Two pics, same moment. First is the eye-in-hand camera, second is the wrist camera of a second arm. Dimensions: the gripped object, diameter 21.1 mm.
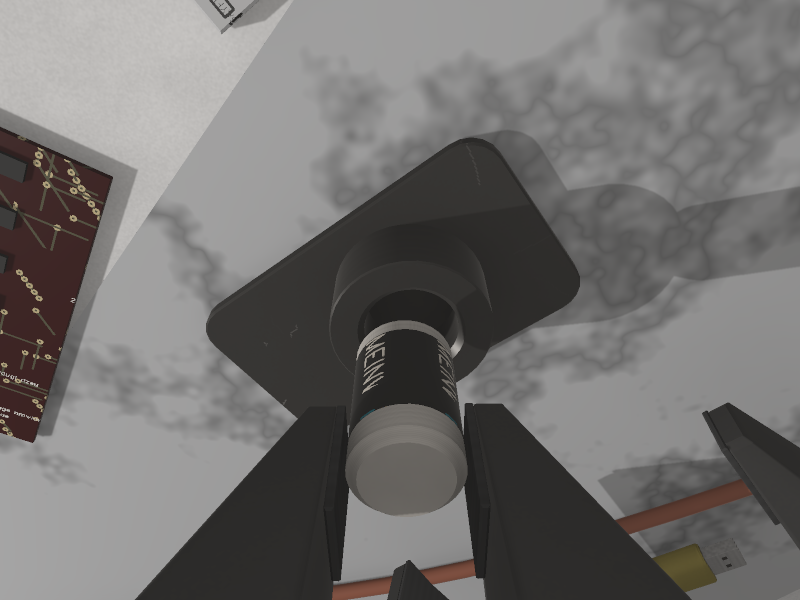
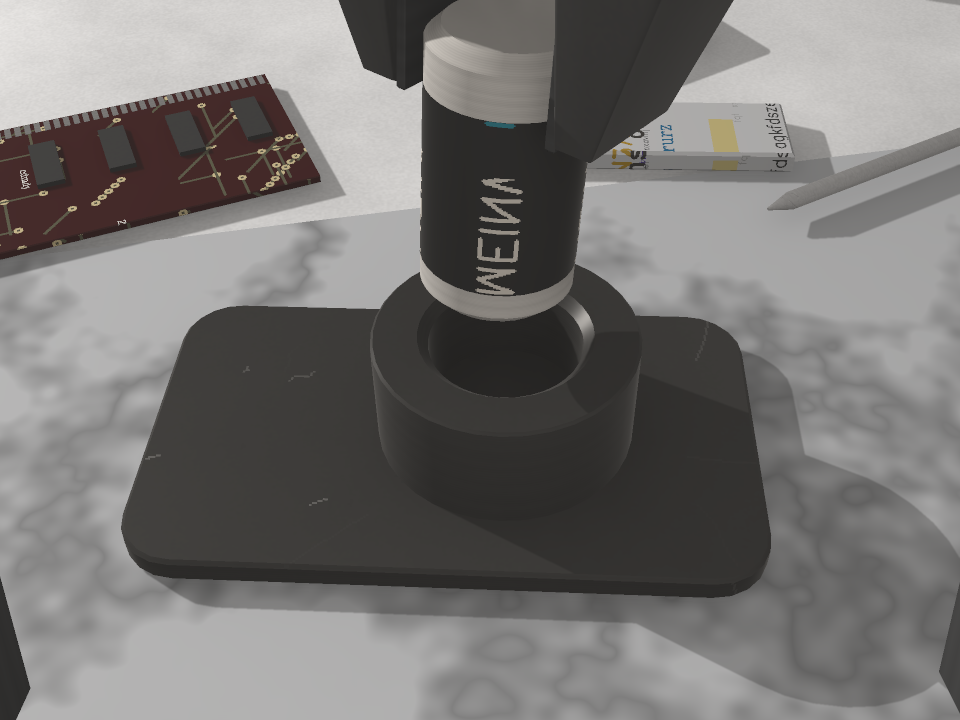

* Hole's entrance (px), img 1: [411, 333]
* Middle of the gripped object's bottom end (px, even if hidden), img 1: [404, 356]
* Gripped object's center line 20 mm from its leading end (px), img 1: [405, 413]
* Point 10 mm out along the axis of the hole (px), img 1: [412, 360]
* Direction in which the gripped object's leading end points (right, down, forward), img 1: [-0.01, -0.48, 0.88]
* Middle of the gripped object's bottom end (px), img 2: [495, 283]
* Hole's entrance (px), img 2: [505, 333]
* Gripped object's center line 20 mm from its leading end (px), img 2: [504, 156]
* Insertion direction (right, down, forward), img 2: [0.01, 0.72, 0.70]
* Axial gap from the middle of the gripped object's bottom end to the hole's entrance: 9 mm
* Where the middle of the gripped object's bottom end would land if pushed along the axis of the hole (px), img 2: [495, 328]
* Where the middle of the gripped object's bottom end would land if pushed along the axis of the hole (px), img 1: [404, 333]

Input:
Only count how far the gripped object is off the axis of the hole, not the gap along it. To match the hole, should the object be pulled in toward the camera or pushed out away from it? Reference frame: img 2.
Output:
Pulled in

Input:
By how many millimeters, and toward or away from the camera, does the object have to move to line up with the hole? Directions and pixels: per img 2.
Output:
1 mm toward the camera.

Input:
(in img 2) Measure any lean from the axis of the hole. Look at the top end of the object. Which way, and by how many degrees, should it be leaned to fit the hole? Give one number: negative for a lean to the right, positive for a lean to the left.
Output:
+3°

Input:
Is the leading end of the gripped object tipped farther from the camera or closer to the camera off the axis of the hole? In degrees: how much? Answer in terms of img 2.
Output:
4 deg closer

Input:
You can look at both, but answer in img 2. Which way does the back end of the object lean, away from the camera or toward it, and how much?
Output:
Away from the camera, 4 degrees.

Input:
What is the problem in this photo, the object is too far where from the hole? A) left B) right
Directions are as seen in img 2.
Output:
A

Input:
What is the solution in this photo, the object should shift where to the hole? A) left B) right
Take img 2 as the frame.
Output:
B
